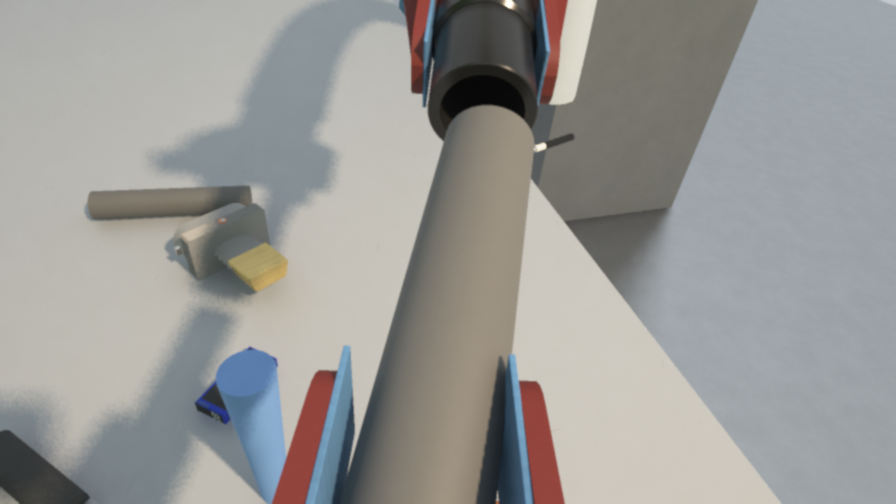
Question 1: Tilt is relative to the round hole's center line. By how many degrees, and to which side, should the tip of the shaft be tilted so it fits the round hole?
6° to the left
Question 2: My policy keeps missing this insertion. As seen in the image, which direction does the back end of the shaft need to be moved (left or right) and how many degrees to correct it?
Right, 6 degrees
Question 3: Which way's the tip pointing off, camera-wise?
Away from the camera.
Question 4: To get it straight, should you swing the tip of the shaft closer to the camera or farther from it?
closer
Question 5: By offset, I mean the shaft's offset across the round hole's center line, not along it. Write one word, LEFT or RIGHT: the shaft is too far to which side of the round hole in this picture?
RIGHT
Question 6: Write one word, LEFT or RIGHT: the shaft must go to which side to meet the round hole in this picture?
LEFT
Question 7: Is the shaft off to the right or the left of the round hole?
It's off to the right.
